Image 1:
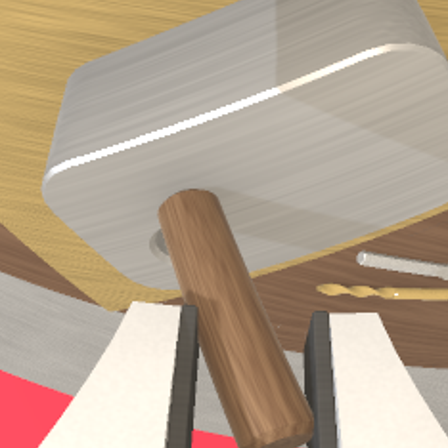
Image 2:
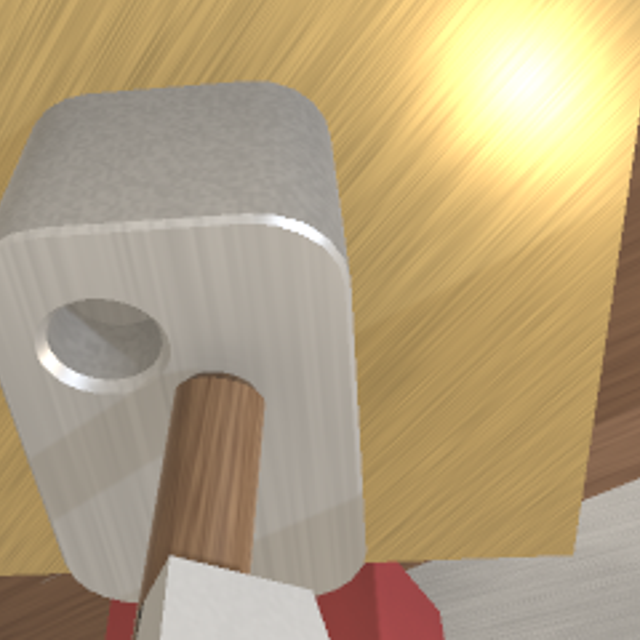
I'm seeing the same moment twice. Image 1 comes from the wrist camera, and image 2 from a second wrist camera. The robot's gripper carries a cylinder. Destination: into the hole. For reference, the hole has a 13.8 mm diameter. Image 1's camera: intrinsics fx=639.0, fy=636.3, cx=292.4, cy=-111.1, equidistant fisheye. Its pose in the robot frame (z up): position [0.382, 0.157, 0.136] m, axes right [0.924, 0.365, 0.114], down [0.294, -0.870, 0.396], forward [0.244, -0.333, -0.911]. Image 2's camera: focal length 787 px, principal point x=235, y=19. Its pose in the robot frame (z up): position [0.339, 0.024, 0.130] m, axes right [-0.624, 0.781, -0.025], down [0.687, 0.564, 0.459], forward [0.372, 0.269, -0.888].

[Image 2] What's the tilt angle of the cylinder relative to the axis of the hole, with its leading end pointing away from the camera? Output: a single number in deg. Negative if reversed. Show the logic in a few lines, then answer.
If it were straight, the cylinder would be seen about 52° from end-on
It's seen about 67° from end-on
Its rear end leans 67 - 52 = 15° away from the camera, so its leading end points toward the camera
Answer: -15
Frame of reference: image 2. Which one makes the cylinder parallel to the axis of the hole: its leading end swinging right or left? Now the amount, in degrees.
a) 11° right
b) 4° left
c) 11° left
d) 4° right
b
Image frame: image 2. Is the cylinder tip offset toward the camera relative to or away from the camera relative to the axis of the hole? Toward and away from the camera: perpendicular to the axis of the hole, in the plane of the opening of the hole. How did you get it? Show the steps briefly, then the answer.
Image 2: leading end at x=221, y=387, hole at x=102, y=348
Image 1: leading end at x=187, y=204, hole at x=192, y=246
Let g be the gap along the axis, d the offset away from image 2's camera, and s the offset to the right in image 2
s ≈ 14.5 mm
In image 2 it looks 2.0 mm out along the axis: 0.78 g + 0.63 d - 0.06 s = 2.0
In image 1 it looks -0.9 mm across the axis (right is positive): 0.96 d - 0.27 s = -0.9
Solving: g = 1.1 mm, d = 3.1 mm
Answer: Away
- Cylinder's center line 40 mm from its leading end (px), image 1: x=268, y=414
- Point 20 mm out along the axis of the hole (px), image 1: x=194, y=339
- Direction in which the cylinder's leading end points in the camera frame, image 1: [-0.36, -0.39, 0.85]
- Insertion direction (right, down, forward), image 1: [-0.11, -0.40, 0.91]
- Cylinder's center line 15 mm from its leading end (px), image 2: x=202, y=531
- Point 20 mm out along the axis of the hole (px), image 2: x=66, y=522
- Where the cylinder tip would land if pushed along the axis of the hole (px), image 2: x=221, y=379
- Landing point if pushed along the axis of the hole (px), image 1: x=187, y=199
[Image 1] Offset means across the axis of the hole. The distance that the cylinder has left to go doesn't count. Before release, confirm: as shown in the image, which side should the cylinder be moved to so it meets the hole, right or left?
Right
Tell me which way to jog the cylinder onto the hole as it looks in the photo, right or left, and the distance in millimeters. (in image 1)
Right, 1.0 millimeters
